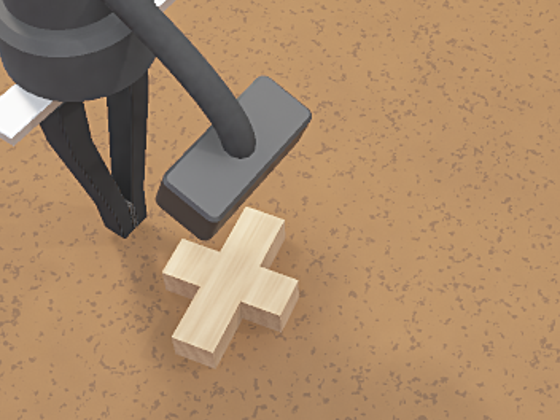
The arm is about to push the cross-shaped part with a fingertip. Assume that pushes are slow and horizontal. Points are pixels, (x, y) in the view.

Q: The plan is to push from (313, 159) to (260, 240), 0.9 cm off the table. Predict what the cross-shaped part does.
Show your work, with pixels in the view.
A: In the view, it goes mostly down.
The center of mass is at (231, 285).
The push's line passes through the center of mass.
Pushing down, through the center of mass, slides it with almost no turn.
Answer: It slides along with almost no turn.
